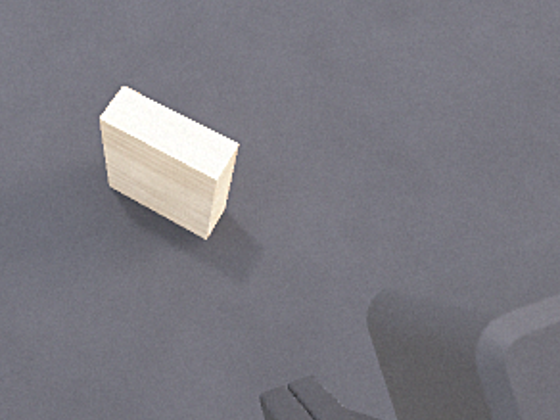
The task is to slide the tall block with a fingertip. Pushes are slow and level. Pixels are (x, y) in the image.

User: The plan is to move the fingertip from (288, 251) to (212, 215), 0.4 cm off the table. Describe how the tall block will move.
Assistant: It slides along with almost no turn.
